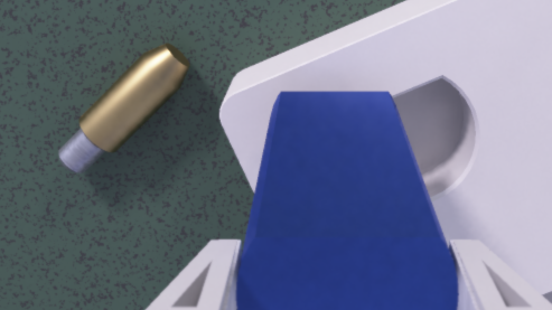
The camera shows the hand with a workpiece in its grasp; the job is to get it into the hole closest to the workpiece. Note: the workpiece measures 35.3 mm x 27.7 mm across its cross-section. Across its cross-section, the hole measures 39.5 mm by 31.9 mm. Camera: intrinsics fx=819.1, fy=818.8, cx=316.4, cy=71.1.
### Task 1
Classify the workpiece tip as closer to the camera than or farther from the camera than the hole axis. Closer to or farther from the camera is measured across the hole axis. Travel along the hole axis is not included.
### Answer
closer
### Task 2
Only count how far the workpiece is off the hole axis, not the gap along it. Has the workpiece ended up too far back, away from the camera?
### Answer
No
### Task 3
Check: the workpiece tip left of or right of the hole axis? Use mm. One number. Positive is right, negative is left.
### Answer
-18.9
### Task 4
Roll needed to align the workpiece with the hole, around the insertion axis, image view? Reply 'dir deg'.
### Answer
ccw 23
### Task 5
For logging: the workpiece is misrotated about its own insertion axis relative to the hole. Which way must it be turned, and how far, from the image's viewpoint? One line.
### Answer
counterclockwise 23 degrees
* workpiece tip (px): (334, 127)
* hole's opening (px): (406, 138)
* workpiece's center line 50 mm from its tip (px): (339, 193)
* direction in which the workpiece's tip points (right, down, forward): [0.00, -0.22, 0.98]
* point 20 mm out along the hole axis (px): (415, 160)
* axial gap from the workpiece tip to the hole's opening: 9.5 mm
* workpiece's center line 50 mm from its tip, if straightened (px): (339, 193)
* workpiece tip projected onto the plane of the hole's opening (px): (333, 117)
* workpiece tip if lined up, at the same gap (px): (410, 148)
